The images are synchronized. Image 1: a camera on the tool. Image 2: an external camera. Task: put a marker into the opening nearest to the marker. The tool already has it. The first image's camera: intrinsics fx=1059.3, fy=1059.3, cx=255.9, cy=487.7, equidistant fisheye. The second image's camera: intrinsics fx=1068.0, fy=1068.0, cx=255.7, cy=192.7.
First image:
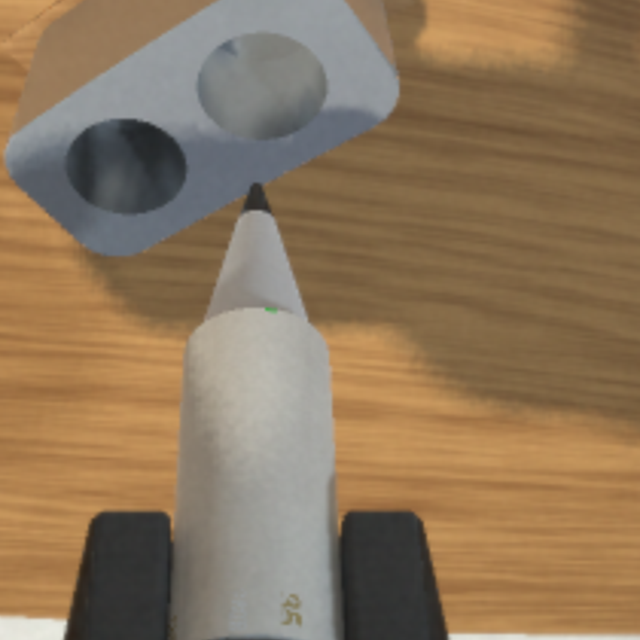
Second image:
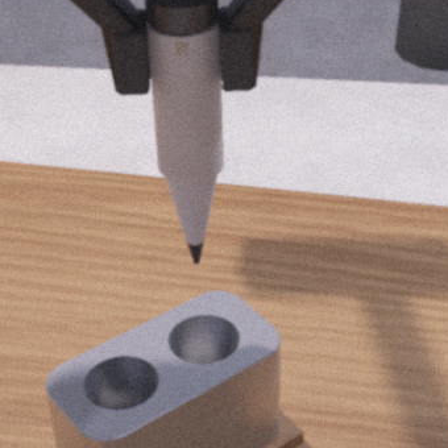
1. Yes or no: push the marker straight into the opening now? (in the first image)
Yes. It's lined up and straight, so guide it straight in.
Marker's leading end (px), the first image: (256, 187)
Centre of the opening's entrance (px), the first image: (262, 87)
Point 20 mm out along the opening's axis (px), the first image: (262, 156)
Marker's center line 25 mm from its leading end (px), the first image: (256, 305)
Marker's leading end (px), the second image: (196, 262)
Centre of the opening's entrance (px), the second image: (204, 338)
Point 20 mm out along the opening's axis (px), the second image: (201, 289)
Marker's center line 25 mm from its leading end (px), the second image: (192, 192)
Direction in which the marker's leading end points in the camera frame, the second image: [0.01, 0.81, 0.58]
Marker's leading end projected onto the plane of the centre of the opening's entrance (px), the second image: (200, 336)
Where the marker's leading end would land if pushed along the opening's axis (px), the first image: (256, 82)
